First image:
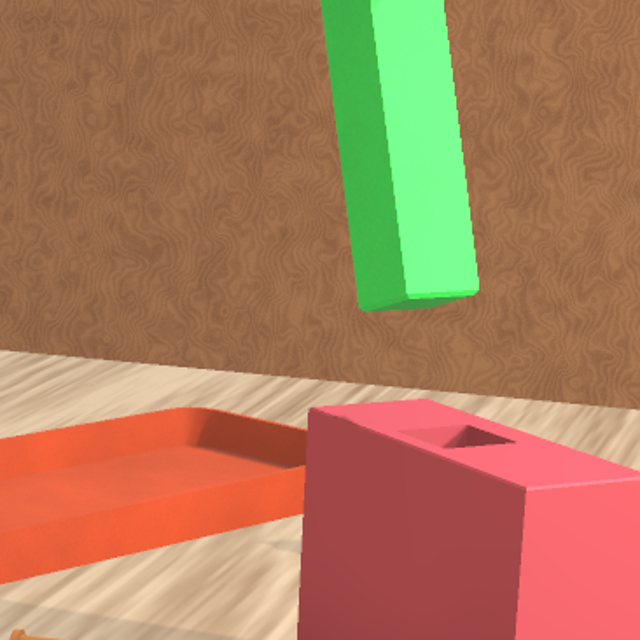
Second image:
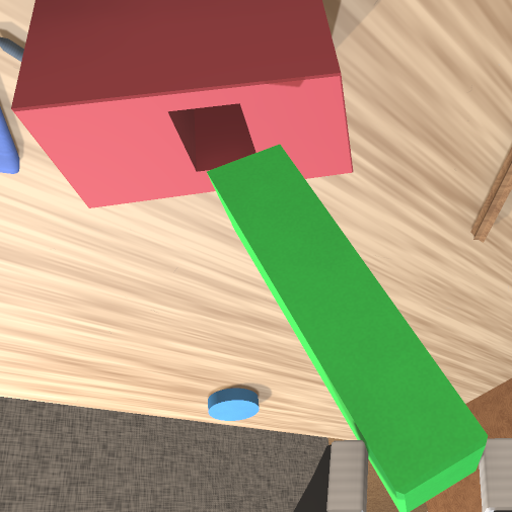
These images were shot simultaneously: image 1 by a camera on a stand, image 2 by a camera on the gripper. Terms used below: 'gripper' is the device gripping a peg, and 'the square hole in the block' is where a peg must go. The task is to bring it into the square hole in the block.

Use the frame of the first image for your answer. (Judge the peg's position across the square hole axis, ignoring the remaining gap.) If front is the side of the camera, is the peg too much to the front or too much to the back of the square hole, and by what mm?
Too much to the back, 6.4 mm.
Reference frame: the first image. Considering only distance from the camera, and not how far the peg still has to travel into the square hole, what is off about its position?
It is too far from the camera
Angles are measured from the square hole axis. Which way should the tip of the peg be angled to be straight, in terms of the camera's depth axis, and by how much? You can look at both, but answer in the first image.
Away from the camera, 15°
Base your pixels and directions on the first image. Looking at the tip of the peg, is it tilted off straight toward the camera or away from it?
Toward
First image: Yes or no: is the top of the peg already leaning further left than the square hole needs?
yes
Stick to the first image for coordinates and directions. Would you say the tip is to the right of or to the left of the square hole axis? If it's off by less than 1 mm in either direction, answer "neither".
Left
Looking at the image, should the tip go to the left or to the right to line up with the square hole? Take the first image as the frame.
Right
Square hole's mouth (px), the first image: (456,436)
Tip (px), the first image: (419,303)
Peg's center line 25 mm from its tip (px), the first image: (406,205)
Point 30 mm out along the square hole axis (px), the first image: (464,318)
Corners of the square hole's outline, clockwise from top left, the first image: (395,430), (467,424), (518,442), (444,448)
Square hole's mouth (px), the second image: (217,139)
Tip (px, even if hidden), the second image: (254,186)
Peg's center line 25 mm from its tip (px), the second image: (289,240)
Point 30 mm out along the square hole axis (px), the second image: (221,202)
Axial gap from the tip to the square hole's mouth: 32.1 mm
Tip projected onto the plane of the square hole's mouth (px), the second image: (247,119)
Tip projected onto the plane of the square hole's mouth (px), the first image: (411,428)
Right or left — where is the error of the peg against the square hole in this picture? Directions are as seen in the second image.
Right
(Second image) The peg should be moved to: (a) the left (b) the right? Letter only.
a
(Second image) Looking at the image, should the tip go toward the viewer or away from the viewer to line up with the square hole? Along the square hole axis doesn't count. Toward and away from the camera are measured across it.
Away
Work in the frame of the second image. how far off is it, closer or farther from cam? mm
closer, 8.4 mm
